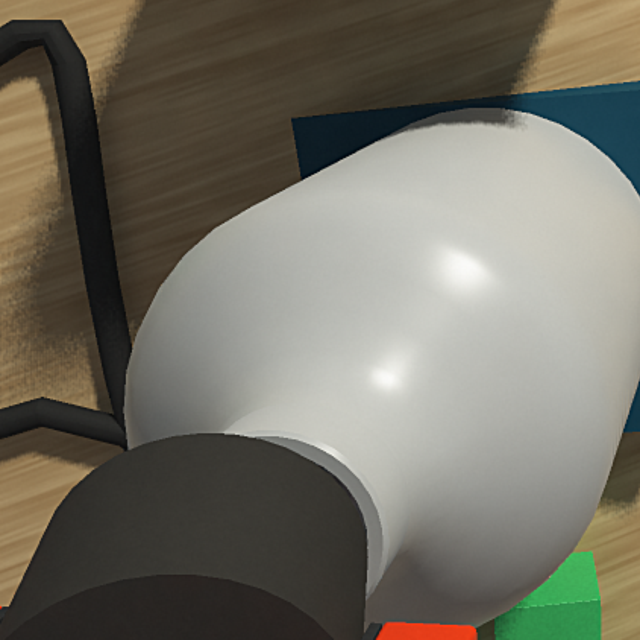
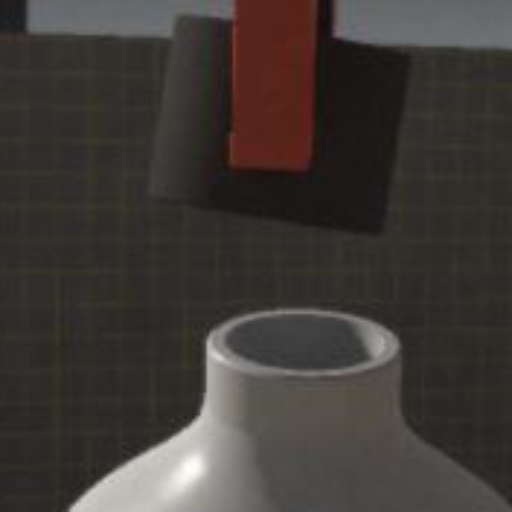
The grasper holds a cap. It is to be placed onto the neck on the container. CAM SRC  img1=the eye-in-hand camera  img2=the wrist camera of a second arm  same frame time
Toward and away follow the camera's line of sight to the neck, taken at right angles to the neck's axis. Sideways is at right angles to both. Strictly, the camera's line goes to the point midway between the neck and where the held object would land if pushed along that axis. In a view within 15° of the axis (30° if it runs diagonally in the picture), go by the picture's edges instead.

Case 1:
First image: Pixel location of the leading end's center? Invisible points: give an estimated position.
(209, 565)
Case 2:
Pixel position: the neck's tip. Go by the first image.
(276, 535)
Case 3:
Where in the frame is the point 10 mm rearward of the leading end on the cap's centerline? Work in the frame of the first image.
(194, 623)
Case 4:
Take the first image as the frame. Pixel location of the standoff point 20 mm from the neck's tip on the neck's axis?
(202, 624)
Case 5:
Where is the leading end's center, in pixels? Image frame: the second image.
(265, 216)
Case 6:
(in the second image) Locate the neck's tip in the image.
(304, 341)
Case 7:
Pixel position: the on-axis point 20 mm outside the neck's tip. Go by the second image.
(309, 206)
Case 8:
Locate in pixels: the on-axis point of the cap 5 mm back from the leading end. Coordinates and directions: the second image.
(271, 180)
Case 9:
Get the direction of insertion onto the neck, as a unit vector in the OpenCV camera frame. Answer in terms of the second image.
[-0.05, 0.93, 0.36]
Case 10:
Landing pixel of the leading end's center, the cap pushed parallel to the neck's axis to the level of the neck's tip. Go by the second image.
(262, 338)
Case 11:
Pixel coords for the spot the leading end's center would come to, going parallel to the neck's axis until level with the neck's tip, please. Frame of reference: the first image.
(276, 491)
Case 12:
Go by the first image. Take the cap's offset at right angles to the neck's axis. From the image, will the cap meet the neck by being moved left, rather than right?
No
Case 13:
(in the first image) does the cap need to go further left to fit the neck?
no
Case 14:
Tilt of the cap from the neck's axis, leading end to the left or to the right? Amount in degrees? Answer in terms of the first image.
Left, 17°
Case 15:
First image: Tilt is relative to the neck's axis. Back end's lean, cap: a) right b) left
a
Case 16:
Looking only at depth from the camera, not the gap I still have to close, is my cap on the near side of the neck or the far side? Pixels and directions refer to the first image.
It's on the near side.
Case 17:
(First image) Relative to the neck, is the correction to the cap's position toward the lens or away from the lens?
Away from the lens
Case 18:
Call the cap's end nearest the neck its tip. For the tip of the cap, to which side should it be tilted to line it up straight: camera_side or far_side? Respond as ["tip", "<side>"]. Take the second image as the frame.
["tip", "far_side"]
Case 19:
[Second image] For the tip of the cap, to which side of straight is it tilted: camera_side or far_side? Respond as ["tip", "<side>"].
["tip", "camera_side"]
